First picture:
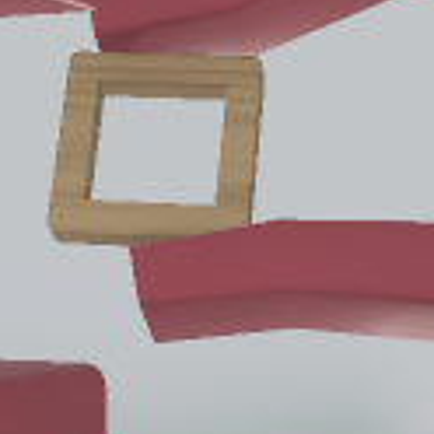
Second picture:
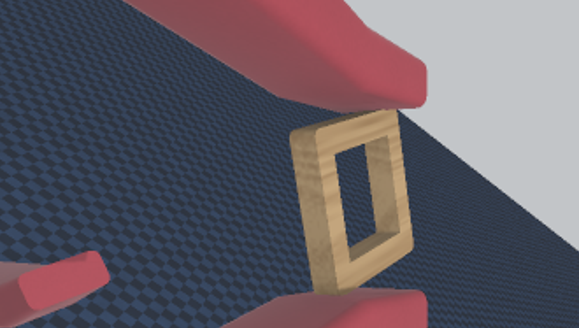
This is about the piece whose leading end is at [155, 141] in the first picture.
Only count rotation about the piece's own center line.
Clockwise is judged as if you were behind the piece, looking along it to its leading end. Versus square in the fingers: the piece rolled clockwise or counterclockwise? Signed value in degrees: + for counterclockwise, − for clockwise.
15
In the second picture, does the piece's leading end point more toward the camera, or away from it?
Away
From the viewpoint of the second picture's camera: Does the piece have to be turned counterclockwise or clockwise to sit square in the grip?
Clockwise
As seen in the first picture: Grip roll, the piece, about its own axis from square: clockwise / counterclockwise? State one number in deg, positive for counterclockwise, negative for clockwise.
-15
